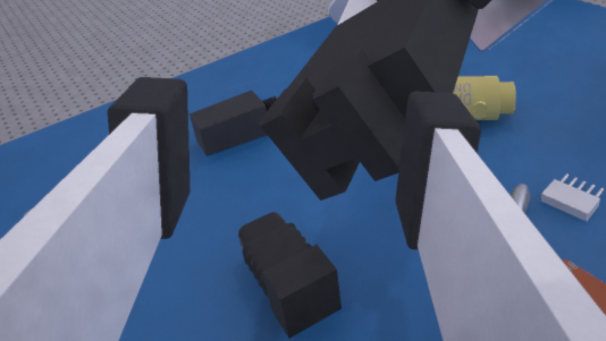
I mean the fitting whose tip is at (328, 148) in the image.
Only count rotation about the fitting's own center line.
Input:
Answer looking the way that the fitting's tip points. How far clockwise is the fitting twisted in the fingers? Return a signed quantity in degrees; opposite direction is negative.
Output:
-16
